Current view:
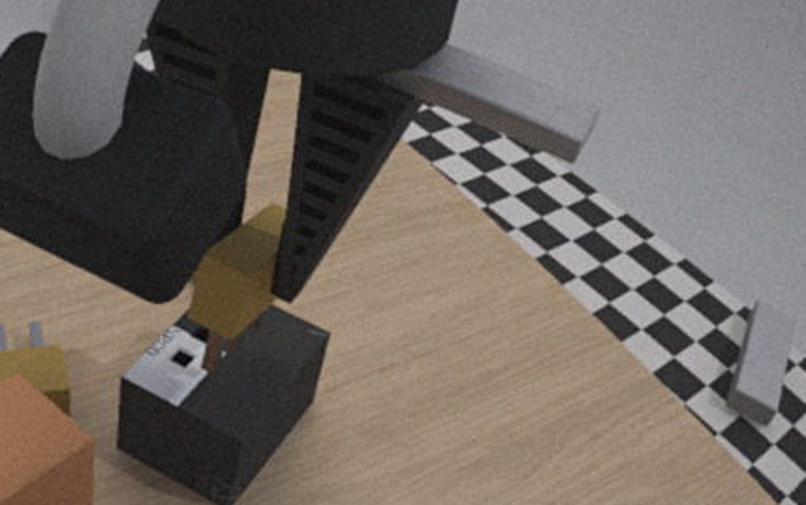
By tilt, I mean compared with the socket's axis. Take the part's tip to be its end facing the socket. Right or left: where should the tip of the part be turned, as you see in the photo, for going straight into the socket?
right
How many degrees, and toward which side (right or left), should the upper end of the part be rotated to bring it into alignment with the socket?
5° to the left
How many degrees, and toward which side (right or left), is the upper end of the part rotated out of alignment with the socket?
5° to the right
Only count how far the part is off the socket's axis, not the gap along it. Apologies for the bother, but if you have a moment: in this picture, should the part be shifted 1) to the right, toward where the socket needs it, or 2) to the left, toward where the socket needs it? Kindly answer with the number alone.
2
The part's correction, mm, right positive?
-8 mm
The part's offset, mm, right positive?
8 mm
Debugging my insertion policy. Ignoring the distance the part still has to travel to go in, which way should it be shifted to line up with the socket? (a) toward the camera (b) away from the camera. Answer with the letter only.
b
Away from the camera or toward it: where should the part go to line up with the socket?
Away from it
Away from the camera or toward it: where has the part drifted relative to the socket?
Toward it
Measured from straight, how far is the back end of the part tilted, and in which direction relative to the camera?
8°, away from the camera
